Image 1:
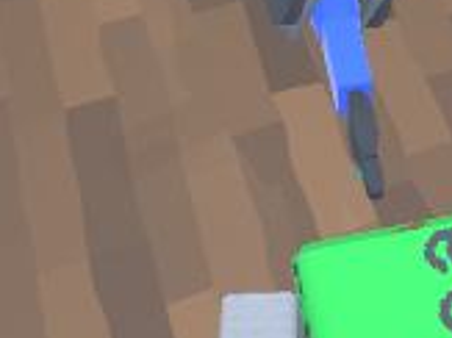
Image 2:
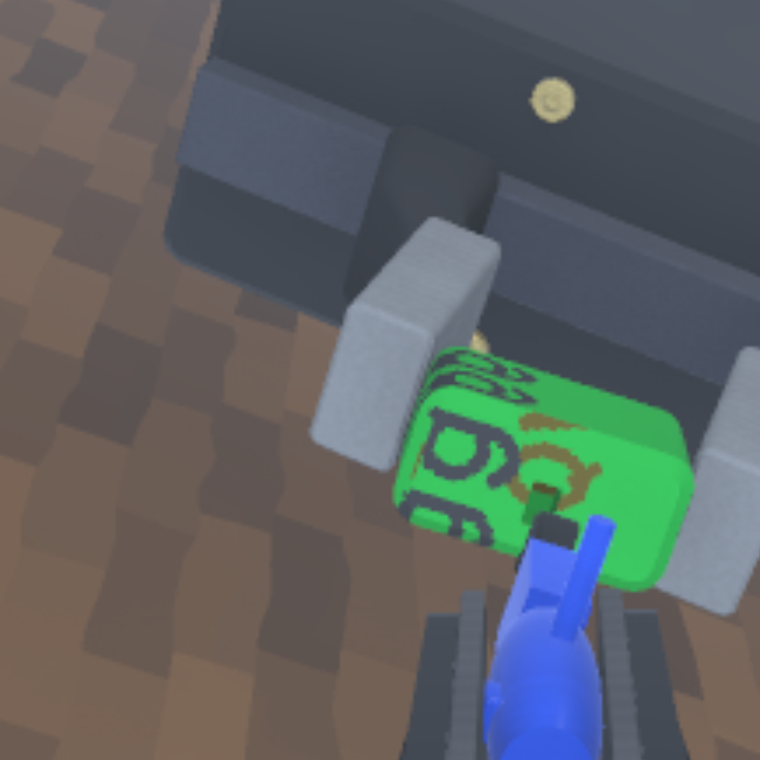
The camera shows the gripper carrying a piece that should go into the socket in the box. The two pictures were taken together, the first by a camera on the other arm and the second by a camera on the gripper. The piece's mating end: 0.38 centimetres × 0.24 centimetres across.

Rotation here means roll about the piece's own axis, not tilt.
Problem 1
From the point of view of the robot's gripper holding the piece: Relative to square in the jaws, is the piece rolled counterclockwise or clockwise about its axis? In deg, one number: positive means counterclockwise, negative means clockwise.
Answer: -19
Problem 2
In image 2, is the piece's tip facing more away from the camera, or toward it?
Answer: Away
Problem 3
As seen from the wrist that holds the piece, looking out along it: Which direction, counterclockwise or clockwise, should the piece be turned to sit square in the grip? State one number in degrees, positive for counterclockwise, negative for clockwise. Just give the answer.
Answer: 19
